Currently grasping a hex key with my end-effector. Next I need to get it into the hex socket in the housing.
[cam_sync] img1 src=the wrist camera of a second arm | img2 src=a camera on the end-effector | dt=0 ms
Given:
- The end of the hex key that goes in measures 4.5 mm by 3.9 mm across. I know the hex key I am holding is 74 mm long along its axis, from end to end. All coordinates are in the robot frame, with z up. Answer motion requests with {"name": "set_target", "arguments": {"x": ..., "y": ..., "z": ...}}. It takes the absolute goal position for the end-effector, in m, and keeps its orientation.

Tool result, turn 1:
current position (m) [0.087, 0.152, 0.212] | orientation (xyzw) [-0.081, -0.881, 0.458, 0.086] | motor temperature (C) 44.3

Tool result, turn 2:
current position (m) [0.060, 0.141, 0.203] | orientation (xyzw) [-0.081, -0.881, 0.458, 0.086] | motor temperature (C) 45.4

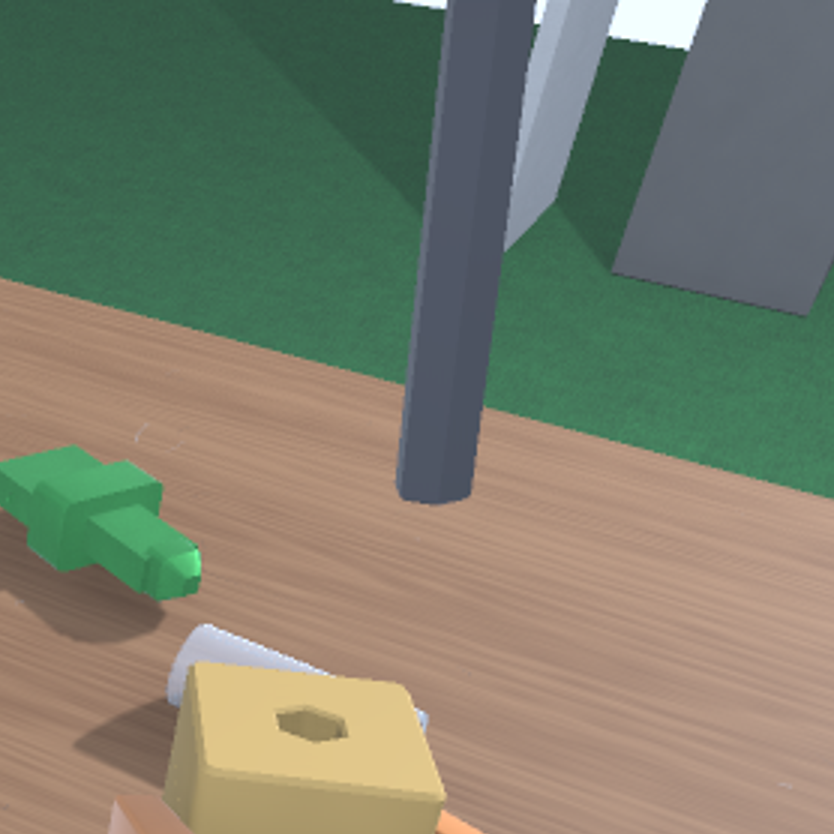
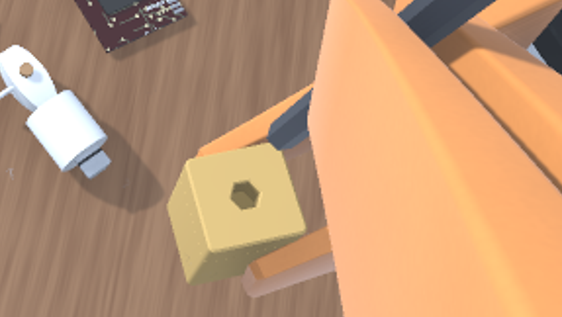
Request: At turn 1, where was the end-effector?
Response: [0.087, 0.152, 0.212]
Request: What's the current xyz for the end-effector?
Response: [0.060, 0.141, 0.203]
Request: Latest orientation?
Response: [-0.081, -0.881, 0.458, 0.086]
